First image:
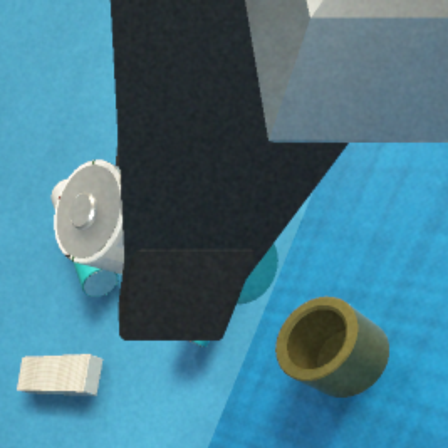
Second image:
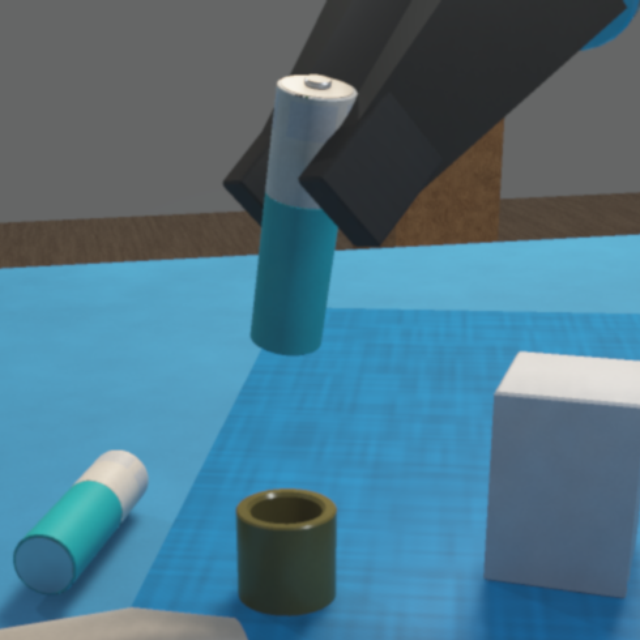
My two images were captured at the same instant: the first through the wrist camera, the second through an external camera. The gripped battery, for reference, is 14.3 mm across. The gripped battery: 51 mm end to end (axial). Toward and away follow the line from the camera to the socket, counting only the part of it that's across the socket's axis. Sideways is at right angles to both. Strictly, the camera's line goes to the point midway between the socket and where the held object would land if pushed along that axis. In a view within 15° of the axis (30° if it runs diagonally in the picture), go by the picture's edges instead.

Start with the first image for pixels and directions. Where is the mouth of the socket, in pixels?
(313, 338)
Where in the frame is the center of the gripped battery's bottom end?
(246, 268)
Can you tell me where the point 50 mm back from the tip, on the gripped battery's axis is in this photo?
(86, 212)
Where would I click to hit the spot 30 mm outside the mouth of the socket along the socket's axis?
(248, 299)
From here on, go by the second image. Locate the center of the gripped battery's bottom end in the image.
(285, 340)
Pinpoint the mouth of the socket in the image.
(286, 507)
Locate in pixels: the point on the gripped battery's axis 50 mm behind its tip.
(317, 86)
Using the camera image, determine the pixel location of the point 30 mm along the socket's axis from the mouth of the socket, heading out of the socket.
(284, 367)
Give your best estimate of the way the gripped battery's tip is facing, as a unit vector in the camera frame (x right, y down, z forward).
[-0.11, 0.82, 0.55]
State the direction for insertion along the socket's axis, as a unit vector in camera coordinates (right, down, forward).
[0.02, 0.92, 0.40]
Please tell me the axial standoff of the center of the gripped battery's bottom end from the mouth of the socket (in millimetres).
34.1 mm
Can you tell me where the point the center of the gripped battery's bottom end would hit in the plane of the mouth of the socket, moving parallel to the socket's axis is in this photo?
(287, 497)
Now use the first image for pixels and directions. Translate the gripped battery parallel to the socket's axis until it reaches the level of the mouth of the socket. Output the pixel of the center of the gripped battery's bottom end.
(321, 318)
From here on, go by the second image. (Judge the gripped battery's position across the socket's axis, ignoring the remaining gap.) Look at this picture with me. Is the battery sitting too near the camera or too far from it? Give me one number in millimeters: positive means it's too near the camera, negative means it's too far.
-5.0 mm
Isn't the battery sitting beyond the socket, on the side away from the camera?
Yes
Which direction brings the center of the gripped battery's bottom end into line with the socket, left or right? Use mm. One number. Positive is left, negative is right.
0.3
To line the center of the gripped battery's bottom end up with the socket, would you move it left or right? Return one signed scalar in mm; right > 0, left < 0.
-0.3
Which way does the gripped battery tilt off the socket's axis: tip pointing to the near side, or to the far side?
far side
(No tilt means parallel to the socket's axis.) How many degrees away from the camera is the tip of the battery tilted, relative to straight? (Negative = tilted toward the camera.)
10°
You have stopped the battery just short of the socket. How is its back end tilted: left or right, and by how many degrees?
Right, 7°
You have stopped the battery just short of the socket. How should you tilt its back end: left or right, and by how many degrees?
Left, 7°
